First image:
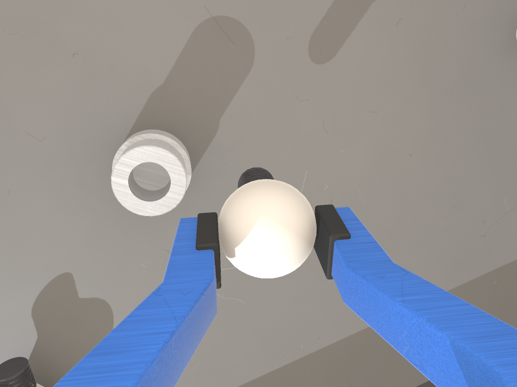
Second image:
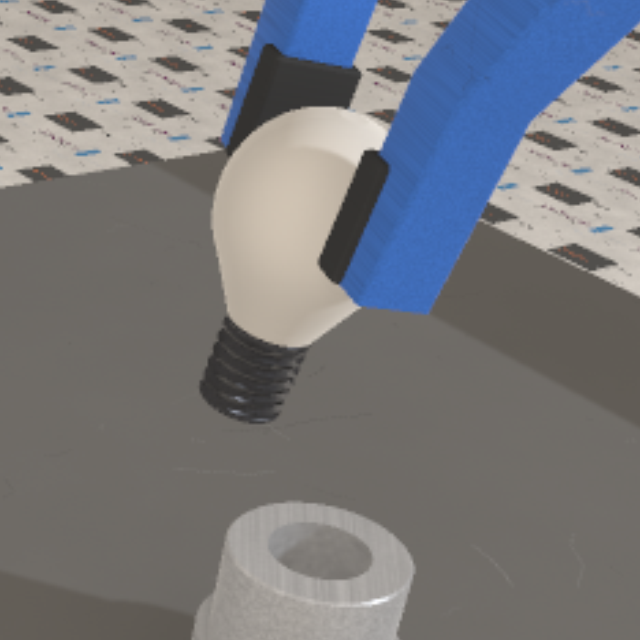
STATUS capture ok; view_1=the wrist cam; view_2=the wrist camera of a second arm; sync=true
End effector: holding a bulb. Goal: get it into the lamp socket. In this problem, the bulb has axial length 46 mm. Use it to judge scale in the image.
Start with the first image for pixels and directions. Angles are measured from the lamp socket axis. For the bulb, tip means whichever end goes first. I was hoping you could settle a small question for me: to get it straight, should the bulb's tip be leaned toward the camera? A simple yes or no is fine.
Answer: No
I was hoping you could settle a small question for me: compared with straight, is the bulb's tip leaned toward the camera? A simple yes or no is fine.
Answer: Yes
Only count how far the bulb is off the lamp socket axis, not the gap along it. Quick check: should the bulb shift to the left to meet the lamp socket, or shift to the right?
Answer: It should shift to the left.
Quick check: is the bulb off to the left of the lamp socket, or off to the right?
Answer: It's off to the right.
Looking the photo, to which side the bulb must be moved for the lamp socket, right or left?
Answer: Left
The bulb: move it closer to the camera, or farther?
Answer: Closer
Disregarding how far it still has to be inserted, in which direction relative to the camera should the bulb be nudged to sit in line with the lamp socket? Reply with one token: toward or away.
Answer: toward
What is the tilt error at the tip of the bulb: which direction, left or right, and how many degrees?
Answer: Right, 6°
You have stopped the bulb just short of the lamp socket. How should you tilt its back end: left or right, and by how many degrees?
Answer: Right, 6°
